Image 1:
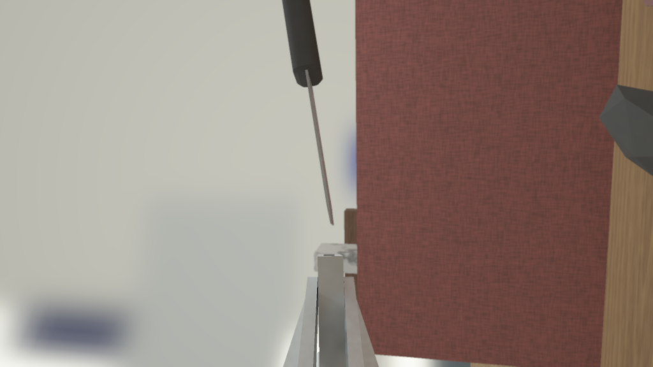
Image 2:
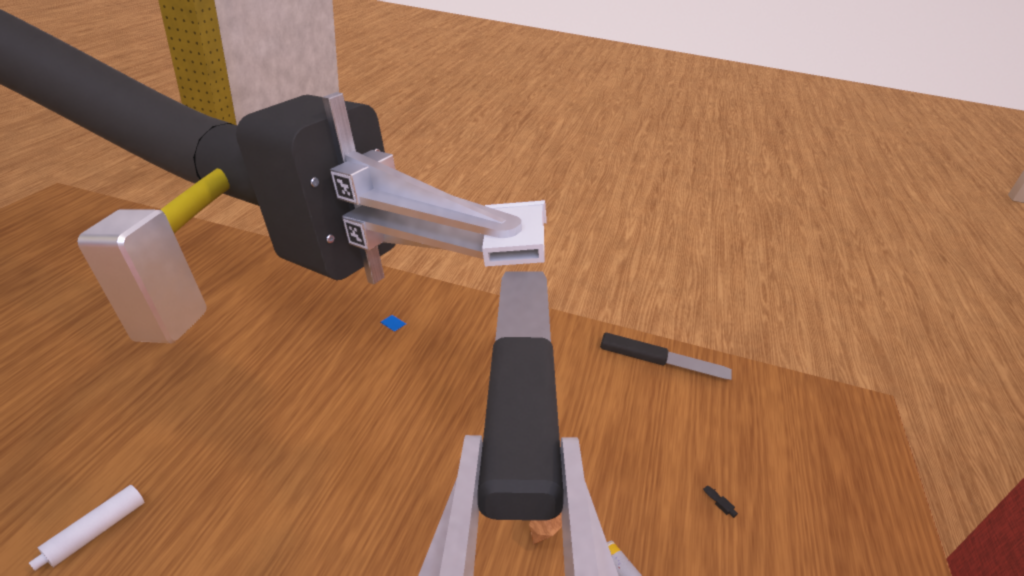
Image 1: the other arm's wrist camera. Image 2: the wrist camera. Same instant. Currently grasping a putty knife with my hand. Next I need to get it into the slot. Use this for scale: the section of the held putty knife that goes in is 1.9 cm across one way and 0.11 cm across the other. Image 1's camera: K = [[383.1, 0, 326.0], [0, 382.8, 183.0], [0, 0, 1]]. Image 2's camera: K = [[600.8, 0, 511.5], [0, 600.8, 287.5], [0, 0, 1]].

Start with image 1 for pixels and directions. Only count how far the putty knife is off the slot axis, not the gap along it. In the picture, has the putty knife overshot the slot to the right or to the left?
It has overshot to the right.

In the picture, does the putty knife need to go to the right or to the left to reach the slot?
It needs to go to the left.

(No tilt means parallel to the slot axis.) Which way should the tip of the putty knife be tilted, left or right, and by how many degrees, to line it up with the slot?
Left, 8 degrees

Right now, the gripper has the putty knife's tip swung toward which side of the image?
Right

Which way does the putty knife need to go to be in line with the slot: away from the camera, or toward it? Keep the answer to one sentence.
It needs to go toward the camera.
